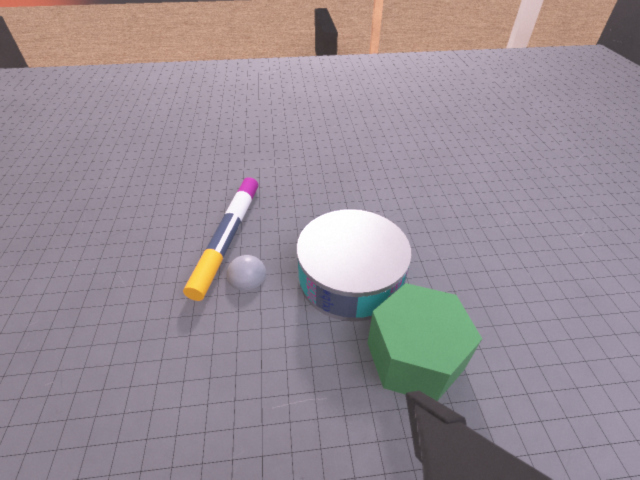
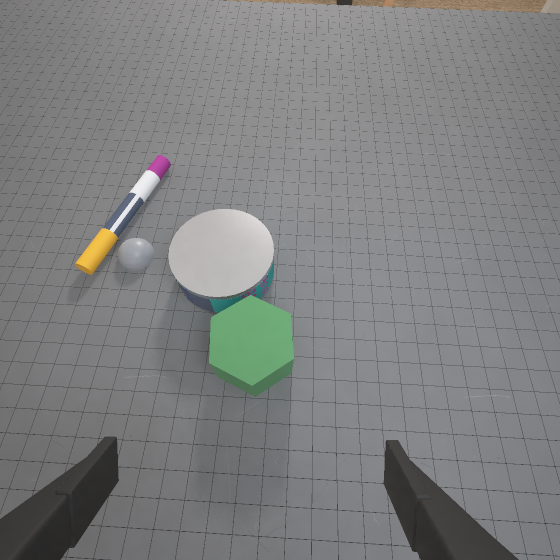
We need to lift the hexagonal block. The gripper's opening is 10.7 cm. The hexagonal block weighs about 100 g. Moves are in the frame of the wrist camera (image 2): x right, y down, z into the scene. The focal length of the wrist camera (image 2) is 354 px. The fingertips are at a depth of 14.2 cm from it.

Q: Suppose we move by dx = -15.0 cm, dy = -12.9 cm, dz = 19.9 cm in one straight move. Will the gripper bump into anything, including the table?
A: Yes
